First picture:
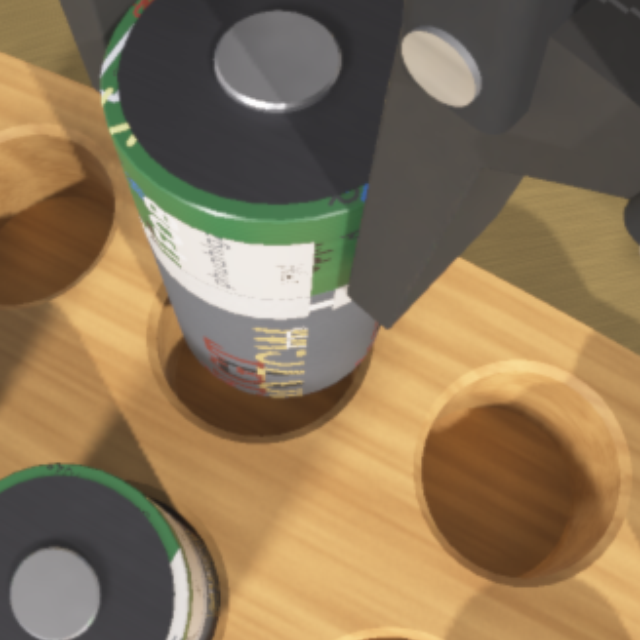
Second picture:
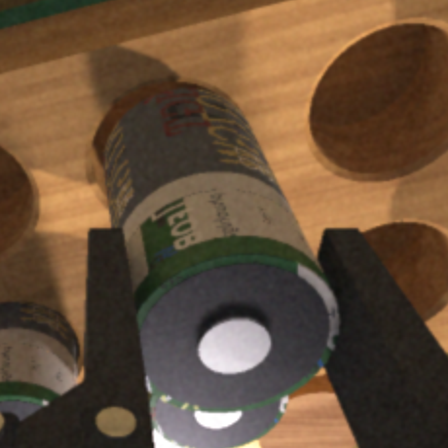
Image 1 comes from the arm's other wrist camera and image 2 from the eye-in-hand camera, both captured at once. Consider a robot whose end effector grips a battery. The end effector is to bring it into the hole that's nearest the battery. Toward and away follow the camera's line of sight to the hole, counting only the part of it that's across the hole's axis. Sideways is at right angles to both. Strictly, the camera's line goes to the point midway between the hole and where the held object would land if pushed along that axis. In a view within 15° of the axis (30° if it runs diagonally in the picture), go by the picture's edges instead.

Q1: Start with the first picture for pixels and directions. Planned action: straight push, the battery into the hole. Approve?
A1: Not yet. Shift the battery 3.6 mm left and 2.4 mm toward the camera. Then slide it straight in.
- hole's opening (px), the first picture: [259, 331]
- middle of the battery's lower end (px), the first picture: [280, 296]
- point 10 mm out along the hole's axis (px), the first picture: [258, 311]
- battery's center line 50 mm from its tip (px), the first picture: [278, 126]
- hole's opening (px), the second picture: [167, 157]
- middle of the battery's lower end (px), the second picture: [178, 159]
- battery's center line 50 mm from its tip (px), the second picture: [220, 298]
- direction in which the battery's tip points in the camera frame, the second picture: [0.00, -0.61, 0.79]
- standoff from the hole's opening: 9.5 mm
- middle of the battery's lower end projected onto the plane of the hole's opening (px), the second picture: [172, 140]
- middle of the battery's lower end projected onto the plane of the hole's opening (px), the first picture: [280, 316]

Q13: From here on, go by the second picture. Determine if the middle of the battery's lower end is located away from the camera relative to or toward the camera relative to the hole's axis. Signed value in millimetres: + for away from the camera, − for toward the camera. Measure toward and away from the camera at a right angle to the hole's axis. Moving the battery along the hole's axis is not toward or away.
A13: -3.7
